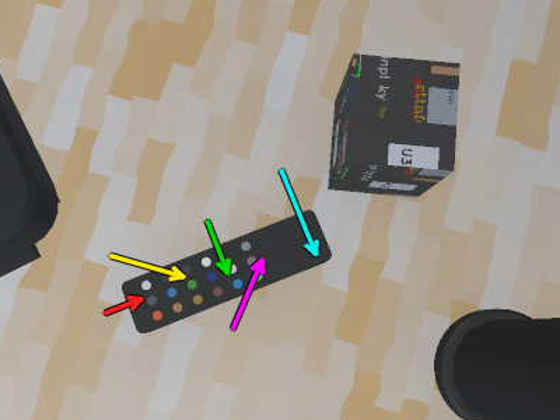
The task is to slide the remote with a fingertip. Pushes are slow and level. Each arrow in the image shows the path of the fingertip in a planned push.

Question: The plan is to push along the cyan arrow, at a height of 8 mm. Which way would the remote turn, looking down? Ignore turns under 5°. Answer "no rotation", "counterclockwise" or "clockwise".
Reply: clockwise
